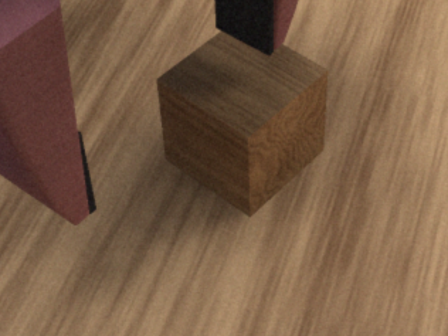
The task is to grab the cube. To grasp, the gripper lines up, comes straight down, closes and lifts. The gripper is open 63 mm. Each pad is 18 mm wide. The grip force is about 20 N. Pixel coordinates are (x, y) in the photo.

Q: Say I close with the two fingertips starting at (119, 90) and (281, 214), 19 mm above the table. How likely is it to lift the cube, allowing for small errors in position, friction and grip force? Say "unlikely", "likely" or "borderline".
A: likely
